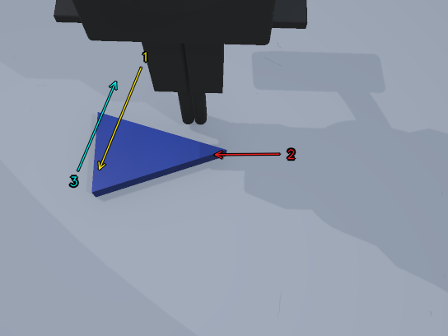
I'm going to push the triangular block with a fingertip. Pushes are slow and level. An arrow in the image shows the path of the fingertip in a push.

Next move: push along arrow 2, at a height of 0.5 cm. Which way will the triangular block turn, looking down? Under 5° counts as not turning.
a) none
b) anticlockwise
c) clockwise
a
